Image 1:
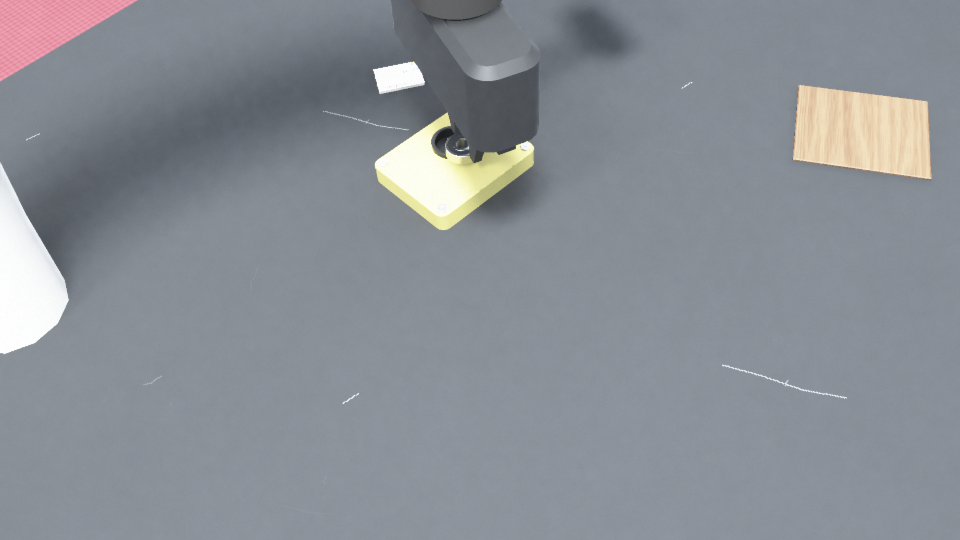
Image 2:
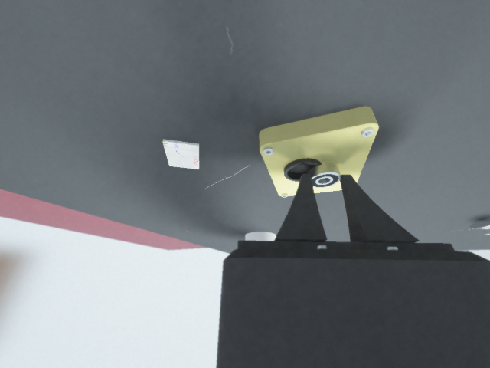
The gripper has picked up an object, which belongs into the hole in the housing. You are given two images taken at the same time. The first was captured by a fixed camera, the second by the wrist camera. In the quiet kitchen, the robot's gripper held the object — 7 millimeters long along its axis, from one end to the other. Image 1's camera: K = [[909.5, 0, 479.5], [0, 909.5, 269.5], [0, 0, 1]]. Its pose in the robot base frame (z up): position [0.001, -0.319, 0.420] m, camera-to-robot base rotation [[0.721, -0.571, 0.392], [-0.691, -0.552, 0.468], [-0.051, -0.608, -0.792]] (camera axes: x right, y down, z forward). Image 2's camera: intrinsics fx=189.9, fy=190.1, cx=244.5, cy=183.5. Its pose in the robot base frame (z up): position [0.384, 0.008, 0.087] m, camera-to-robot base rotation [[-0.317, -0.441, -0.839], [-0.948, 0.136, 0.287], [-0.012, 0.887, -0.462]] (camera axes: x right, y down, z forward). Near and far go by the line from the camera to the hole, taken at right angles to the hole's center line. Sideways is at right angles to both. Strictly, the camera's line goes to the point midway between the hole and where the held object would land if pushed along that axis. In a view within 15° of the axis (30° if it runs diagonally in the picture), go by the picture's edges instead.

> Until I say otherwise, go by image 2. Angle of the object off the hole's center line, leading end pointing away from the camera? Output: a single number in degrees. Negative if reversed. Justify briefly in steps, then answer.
If it were straight, the object would be seen about 61° from end-on
It's seen about 60° from end-on
Its back end leans 61 - 60 = 1° towards the camera, so its leading end points away from the camera
So: 1
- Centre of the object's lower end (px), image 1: (462, 152)
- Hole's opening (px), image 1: (452, 139)
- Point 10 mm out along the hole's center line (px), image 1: (450, 128)
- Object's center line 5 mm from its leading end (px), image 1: (462, 146)
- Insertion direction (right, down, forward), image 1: [0.05, 0.61, 0.79]
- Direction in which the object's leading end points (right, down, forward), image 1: [0.03, 0.62, 0.79]
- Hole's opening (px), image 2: (303, 173)
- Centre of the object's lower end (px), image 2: (322, 172)
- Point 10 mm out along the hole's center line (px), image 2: (304, 185)
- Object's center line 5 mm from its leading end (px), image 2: (323, 178)
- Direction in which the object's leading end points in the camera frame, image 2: [0.01, -0.88, 0.48]
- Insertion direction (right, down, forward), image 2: [0.01, -0.89, 0.46]
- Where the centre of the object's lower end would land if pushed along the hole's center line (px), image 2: (322, 172)
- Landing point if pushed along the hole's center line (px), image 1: (462, 152)
